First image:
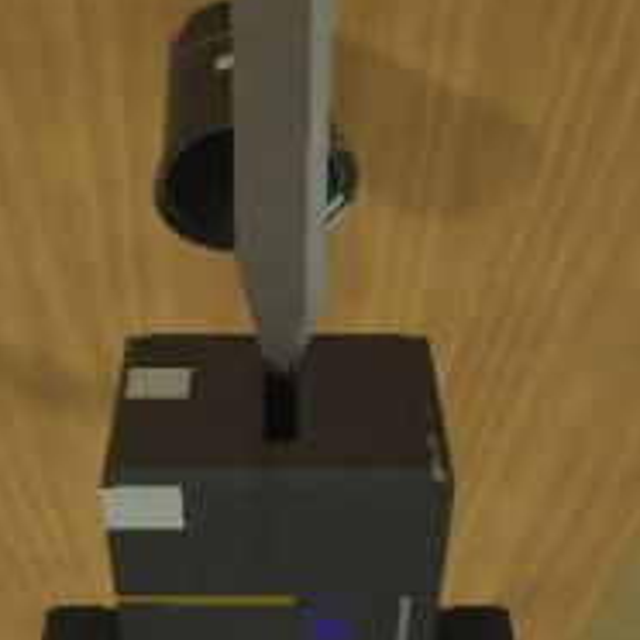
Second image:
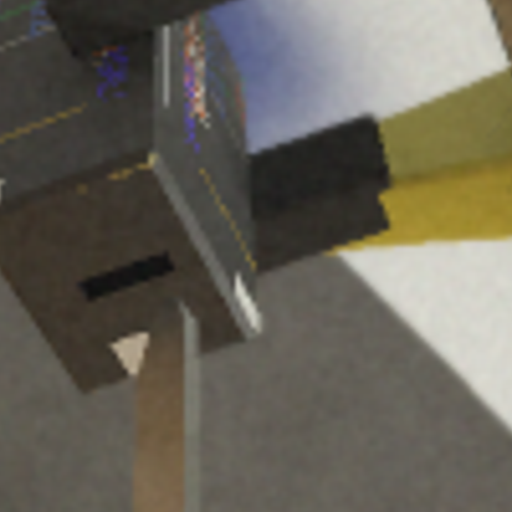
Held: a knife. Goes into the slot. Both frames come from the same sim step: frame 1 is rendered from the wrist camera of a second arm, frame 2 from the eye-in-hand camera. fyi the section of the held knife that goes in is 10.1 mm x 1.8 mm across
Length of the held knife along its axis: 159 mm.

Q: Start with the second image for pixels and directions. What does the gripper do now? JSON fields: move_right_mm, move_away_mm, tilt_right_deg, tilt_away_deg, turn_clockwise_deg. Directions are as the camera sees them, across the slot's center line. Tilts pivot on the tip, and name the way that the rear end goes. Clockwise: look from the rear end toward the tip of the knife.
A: {"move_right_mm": -4.7, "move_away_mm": 1.9, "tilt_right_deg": 0, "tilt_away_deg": 0, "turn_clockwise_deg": 35}
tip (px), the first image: (278, 361)
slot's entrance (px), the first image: (280, 404)
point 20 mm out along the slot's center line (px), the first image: (280, 215)
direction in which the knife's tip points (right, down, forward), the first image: [0.00, 0.73, 0.69]
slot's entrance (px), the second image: (126, 276)
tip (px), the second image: (166, 307)
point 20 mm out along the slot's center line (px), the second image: (123, 383)
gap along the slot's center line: 0.85 cm
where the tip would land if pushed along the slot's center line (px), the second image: (166, 264)
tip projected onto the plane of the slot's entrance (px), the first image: (278, 438)
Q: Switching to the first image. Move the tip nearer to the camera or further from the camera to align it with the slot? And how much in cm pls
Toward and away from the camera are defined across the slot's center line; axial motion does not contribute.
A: further, 0.51 cm
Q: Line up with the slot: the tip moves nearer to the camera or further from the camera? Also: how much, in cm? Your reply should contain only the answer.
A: further, 0.51 cm
